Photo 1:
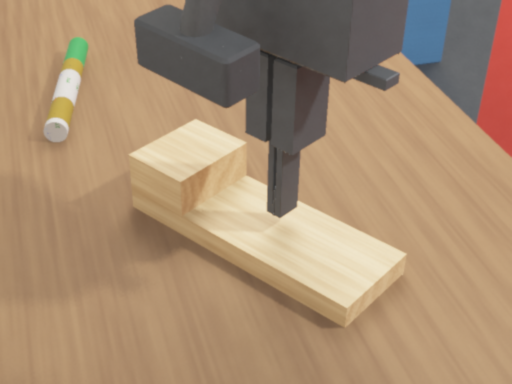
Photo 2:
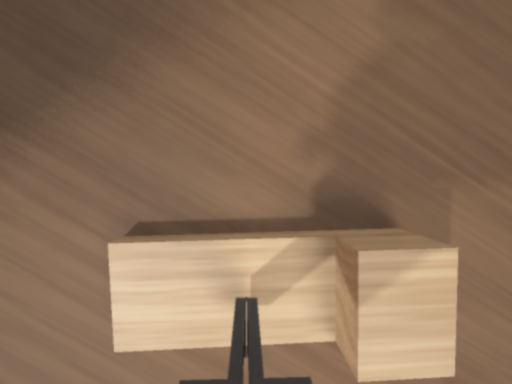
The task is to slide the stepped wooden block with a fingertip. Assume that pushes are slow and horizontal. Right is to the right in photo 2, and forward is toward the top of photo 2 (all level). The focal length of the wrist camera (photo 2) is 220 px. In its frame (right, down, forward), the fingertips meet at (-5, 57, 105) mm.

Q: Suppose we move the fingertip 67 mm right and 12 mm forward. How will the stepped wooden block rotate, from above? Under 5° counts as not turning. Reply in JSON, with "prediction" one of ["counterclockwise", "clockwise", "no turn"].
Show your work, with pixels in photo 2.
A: The push goes from (246, 312) to (384, 284).
In photo 2, it goes mostly right.
The center of mass is at (301, 290). Projected to the push's height, it's at (306, 300).
The push's line passes through the center of mass.
Pushing right, through the center of mass, slides it with almost no turn.
Answer: {"prediction": "no turn"}

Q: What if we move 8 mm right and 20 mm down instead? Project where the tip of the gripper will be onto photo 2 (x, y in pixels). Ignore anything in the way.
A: (259, 291)

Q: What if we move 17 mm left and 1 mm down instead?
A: (209, 312)
